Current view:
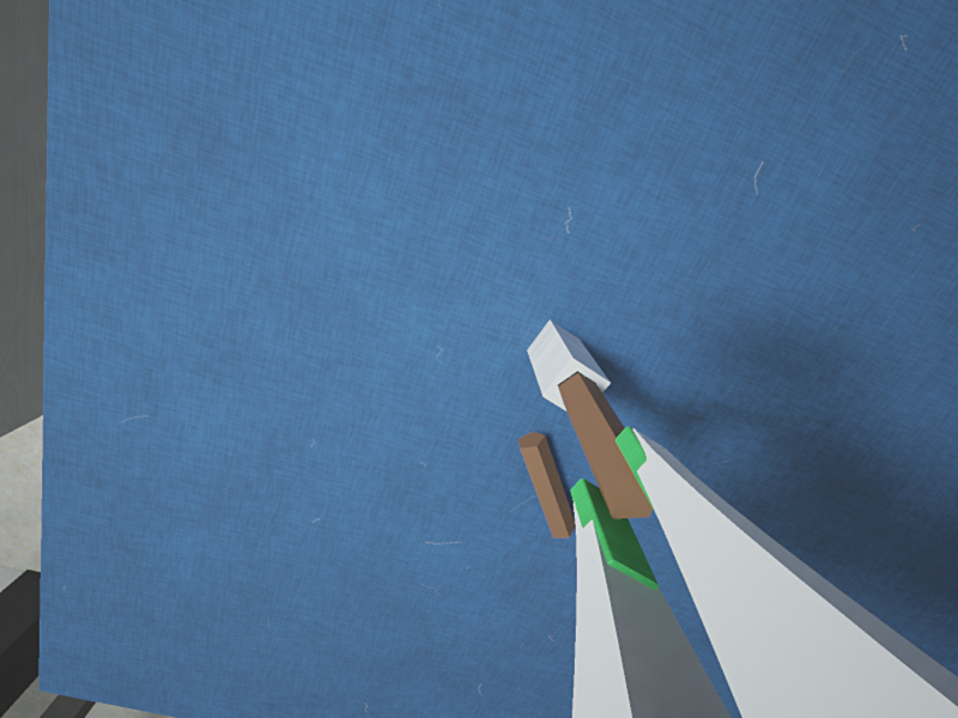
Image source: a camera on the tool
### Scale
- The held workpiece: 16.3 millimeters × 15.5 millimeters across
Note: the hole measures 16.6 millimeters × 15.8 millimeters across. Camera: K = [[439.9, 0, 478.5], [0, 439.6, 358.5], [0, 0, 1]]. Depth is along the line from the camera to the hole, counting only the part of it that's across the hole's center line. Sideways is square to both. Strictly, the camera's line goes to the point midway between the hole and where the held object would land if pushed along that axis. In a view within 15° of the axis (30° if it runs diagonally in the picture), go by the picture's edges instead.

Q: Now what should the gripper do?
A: It's lined up and straight, so push it straight in.
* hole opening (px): (576, 389)
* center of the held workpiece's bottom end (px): (577, 391)
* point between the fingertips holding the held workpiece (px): (617, 470)
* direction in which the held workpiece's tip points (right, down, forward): [-0.01, -0.35, 0.93]
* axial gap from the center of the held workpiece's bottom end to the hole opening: 1.6 mm
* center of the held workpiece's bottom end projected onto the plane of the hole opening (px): (576, 389)
